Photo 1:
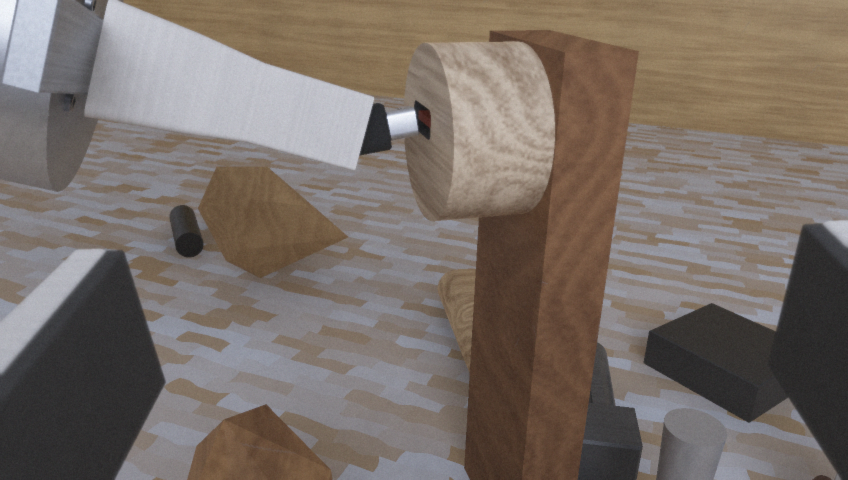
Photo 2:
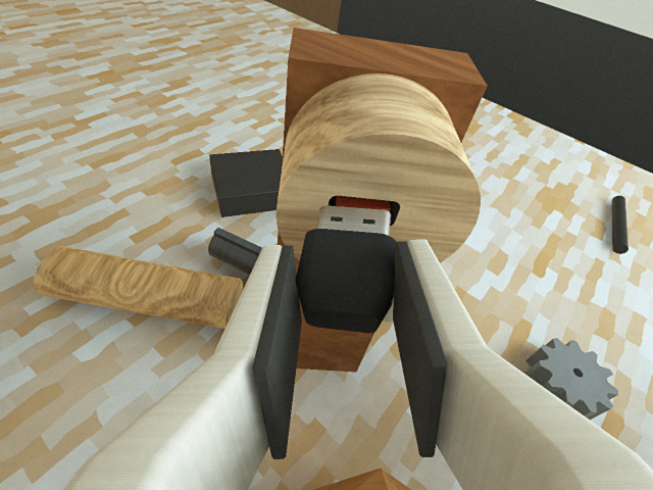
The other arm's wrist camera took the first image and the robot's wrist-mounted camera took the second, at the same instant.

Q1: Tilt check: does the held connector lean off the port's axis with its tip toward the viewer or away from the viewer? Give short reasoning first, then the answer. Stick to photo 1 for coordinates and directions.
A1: Tip at (414, 120)
10 mm back along its center line: (379, 126)
If it were straight, that would be at (379, 121)
The difference has a component of 1.2 px away from the viewer
At about 0.77 px/mm, that's 1.2 / 0.77 = 1.6 mm
Its tail end leans asin(1.6 / 10) = 9° that way, so its tip points toward the viewer
=> toward
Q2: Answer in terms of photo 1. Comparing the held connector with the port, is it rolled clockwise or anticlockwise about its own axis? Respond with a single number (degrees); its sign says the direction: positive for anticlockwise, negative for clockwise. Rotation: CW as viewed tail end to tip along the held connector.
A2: +11
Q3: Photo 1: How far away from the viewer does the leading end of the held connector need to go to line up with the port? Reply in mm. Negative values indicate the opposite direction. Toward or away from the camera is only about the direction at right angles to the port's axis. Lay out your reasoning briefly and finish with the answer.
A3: Photo 1: tip at (414, 120), port at (422, 119)
Photo 2: tip at (354, 217), port at (362, 211)
Let g be the gap along the axis, d the offset away from photo 1's camera, and s the offset downward in photo 1
s ≈ 0.0 mm
In photo 1 it looks 2.2 mm out along the axis: 0.96 g + 0.28 d = 2.2
In photo 2 it looks -1.9 mm across the axis (right is positive): -1.0 d - 0.04 s = -1.9
Solving: g = 1.7 mm, d = 1.9 mm
=> -1.9
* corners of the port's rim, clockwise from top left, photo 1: (414, 98), (431, 111), (430, 141), (413, 127)
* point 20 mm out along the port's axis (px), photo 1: (351, 122)
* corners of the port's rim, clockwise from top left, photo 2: (329, 194), (402, 202), (392, 227), (325, 220)
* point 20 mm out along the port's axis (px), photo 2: (368, 280)
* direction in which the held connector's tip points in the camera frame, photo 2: [0.15, -0.83, 0.54]
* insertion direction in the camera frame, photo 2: [0.00, -0.74, 0.67]
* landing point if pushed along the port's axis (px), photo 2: (354, 212)
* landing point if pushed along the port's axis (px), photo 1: (420, 119)
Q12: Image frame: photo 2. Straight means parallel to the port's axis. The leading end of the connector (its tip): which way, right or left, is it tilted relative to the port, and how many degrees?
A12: Right, 9°
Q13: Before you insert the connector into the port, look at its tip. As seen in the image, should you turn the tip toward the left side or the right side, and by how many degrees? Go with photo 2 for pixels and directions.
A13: The left side, 9 degrees
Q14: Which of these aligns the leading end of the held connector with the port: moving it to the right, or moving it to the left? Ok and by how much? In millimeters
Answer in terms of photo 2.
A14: 1.9 mm right
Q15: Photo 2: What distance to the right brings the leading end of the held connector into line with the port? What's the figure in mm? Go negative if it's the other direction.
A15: +1.9
